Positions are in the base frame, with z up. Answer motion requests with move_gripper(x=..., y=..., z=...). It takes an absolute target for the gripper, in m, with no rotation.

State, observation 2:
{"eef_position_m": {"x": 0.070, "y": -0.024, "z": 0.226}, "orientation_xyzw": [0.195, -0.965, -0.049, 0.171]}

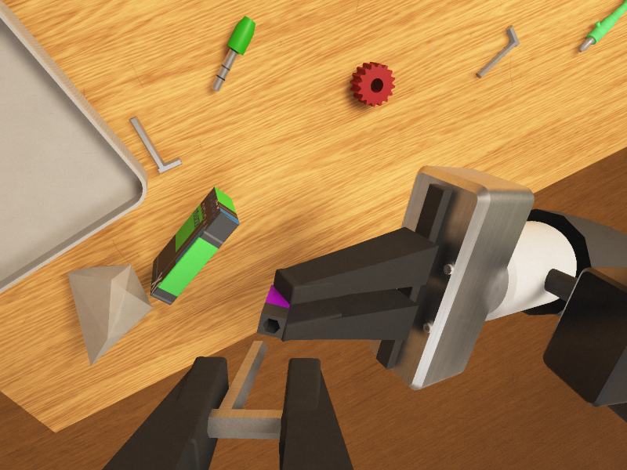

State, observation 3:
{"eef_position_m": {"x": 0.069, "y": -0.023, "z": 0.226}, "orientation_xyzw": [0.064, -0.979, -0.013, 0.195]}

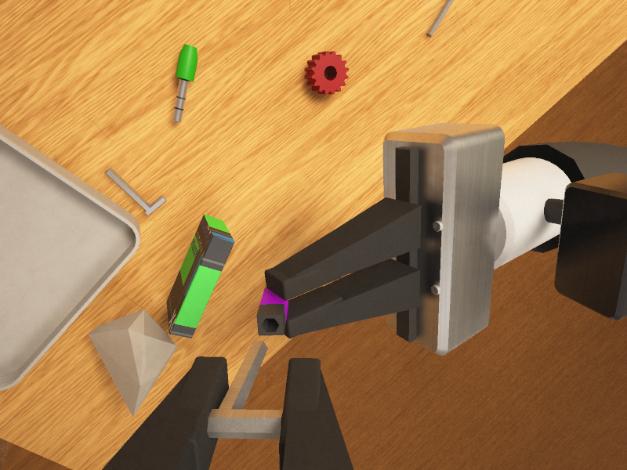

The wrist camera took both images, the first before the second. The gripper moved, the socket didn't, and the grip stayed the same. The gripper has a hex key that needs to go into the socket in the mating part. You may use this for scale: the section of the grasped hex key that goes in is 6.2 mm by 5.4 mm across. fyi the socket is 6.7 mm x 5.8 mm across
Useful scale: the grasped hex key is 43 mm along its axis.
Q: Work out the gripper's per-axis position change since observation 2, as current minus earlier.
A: {"x": -0.001, "y": 0.001, "z": 0.000}
